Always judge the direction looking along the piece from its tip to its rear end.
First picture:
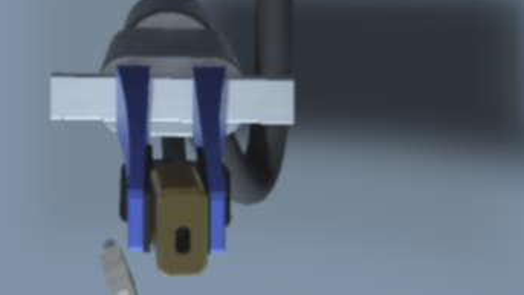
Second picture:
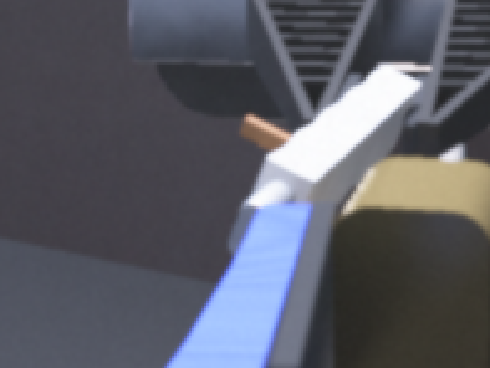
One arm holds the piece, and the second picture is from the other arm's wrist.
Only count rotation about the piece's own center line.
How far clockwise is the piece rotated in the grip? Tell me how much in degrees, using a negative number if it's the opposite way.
22
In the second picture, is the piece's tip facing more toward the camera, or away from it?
Toward
